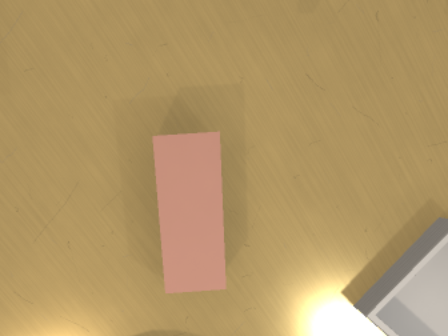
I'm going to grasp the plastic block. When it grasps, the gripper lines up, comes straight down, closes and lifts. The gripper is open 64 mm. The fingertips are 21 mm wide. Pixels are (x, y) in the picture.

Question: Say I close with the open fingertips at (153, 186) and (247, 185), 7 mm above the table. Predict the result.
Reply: It's held firmly, and lifts cleanly.
